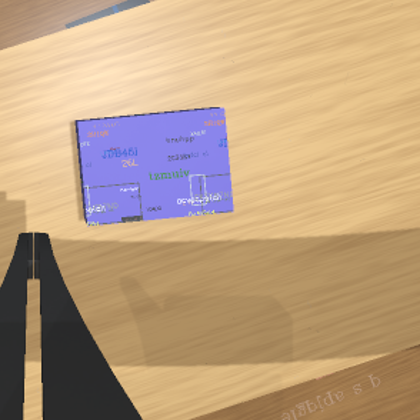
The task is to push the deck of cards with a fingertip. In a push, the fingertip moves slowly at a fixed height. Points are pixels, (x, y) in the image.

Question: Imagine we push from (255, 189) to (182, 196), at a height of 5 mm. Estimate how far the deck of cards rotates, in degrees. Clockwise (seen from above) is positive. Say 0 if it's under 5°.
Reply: 17
